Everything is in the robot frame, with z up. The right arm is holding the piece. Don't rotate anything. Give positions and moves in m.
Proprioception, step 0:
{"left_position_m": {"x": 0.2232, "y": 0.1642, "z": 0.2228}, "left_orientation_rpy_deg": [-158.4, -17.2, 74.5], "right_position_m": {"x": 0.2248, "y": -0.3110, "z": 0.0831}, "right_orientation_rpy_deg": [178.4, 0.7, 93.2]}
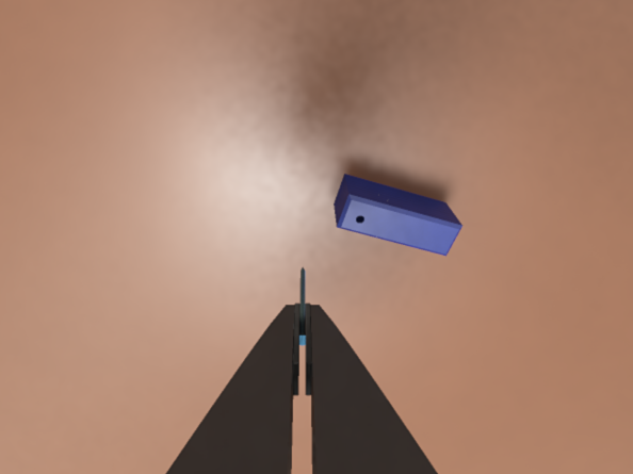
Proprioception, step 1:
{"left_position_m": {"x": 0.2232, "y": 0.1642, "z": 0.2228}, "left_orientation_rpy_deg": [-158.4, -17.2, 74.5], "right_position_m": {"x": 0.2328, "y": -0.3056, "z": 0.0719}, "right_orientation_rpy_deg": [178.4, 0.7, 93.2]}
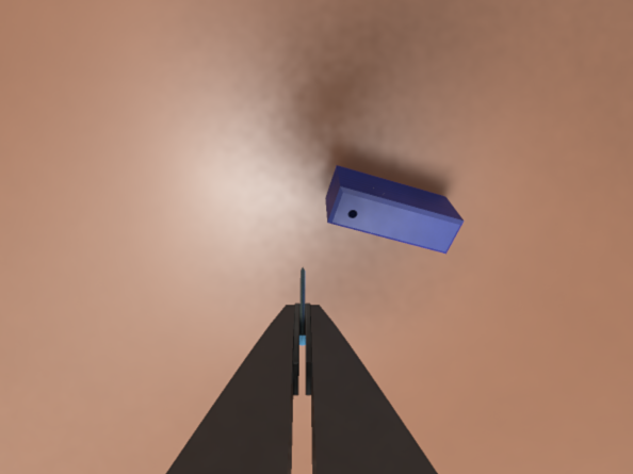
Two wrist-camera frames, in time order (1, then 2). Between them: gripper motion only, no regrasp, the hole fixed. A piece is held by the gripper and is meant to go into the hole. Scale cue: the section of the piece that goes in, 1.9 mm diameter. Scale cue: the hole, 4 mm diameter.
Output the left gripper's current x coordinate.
0.2232 m
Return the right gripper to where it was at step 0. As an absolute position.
{"x": 0.2248, "y": -0.3110, "z": 0.0831}
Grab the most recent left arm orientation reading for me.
[-158.4, -17.2, 74.5]
